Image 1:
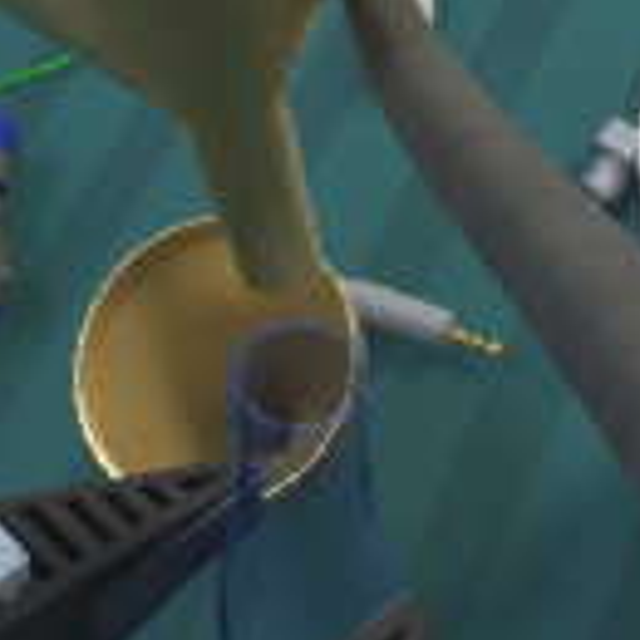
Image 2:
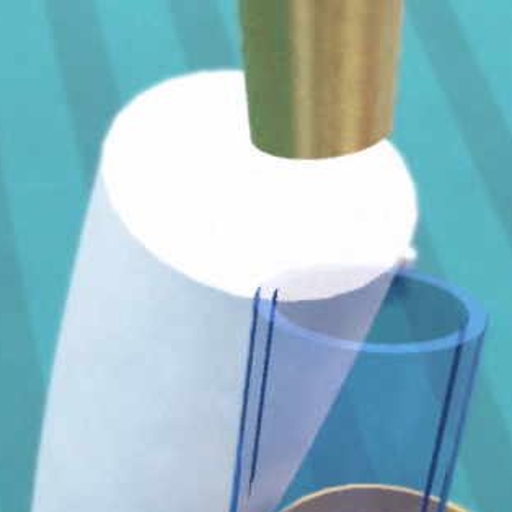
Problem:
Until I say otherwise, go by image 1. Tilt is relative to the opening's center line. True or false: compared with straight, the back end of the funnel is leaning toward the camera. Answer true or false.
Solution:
false
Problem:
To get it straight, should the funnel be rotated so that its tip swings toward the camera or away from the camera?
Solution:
Away from the camera
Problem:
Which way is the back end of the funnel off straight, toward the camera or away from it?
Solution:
Away from the camera, by 2.0°.
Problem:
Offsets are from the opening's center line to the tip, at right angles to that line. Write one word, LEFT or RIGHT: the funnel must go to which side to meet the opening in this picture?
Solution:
RIGHT
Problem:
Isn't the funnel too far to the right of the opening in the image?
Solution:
No
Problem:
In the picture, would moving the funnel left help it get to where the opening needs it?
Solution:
No
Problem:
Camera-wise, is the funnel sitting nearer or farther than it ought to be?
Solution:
farther
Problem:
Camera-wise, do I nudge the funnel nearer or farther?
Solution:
nearer
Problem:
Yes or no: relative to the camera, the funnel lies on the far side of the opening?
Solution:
Yes
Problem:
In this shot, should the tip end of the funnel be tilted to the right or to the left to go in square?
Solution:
It should be tilted to the left.
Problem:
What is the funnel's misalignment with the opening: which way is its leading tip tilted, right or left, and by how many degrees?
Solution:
Right, 11.4 degrees
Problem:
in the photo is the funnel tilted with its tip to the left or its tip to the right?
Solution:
right
